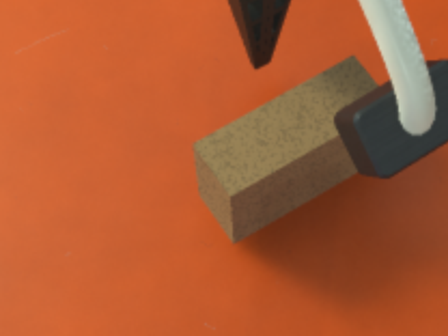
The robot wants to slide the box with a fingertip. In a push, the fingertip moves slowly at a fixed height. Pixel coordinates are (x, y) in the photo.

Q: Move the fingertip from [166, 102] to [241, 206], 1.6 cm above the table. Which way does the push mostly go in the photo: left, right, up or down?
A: down

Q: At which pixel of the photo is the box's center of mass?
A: [292, 151]

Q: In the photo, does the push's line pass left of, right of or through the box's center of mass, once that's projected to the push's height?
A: Left of it

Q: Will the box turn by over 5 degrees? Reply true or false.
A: true
